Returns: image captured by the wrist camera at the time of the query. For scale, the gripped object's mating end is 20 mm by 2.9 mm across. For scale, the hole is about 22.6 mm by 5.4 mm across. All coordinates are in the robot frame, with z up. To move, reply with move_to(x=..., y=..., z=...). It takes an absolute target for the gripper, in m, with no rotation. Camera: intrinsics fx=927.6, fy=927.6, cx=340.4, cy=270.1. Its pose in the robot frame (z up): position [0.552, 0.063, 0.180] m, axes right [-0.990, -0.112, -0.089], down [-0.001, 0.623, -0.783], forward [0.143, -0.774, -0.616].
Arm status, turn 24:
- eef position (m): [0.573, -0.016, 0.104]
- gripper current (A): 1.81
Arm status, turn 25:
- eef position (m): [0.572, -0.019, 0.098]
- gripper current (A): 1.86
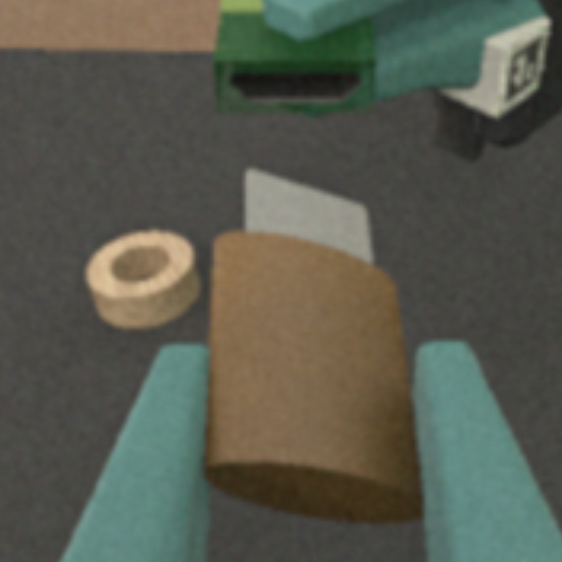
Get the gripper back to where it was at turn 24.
move_to(x=0.573, y=-0.016, z=0.104)
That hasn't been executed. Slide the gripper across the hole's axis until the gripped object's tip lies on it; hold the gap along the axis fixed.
move_to(x=0.573, y=-0.019, z=0.100)
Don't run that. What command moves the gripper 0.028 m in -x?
move_to(x=0.544, y=-0.019, z=0.098)
